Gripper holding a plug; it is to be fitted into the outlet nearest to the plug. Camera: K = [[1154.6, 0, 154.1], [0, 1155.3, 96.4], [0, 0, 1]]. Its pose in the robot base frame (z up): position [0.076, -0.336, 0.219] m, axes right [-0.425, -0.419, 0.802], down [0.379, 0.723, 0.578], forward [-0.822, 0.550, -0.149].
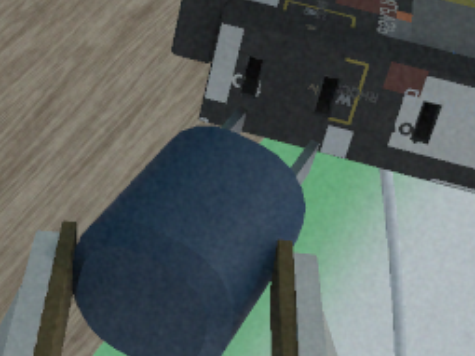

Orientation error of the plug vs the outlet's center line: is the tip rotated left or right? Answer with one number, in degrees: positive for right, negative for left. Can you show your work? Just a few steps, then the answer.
Tip at [274, 138]
30 mm back along its center line: [196, 238]
If it were straight, that would be at [247, 255]
The difference has a component of 53.8 px left
At about 7.18 px/mm, that's 53.8 / 7.18 = 7.5 mm
Its back end leans asin(7.5 / 30) = 14° that way, so its tip points right
Answer: 14
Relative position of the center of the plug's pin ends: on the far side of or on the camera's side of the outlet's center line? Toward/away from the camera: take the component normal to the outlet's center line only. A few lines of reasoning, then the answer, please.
Tip at [274, 138], outlet at [288, 87]
Gap along the axis ≈ 8.8 mm
Pushed straight in, it lands at [281, 110]
Its miss has a component of 24.2 px away from the camera
Scale that way ≈ 5.13 px/mm
Offset = 24.2 / 5.13 = 4.7 mm
Answer: Far side
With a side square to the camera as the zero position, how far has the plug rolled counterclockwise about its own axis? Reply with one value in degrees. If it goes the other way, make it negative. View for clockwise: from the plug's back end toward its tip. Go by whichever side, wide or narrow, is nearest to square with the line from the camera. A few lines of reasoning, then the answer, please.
Across its tip, its midline runs from [235, 120] to [315, 157]
Square to the camera, that would run from [240, 111] to [310, 166]
So it's rolled about 16° counterclockwise
Answer: 16
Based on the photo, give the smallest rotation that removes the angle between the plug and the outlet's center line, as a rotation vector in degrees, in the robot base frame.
[1, -14, -4]
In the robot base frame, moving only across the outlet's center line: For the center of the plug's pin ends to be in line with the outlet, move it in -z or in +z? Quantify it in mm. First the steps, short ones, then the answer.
Move right ≈ 0.3 mm, along [-0.24, -0.30, 0.92]
Move away from the camera ≈ -4.7 mm, along [-0.08, 0.95, 0.29]
z: 0.3 × 0.92 + -4.7 × 0.29 = -1.1 mm
Answer: -z, 1.1 mm
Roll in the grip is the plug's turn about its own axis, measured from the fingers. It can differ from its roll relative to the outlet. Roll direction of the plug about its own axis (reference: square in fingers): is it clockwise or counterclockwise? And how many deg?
Clockwise, 10 degrees
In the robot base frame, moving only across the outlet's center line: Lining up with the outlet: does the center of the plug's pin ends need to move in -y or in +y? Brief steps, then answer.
Move right ≈ 0.3 mm, along [-0.24, -0.30, 0.92]
Move away from the camera ≈ -4.7 mm, along [-0.08, 0.95, 0.29]
y: 0.3 × -0.3 + -4.7 × 0.95 = -4.6 mm
Answer: -y
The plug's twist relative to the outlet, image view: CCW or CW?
CW
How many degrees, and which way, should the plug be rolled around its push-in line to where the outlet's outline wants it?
3° counterclockwise.
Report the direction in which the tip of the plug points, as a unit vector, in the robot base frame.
[-1.00, -0.07, -0.01]
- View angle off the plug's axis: 36 degrees
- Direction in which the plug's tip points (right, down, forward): [0.45, -0.44, 0.78]
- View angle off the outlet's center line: 31 degrees
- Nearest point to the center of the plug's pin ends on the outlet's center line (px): [282, 115]
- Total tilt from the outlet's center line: 14 degrees
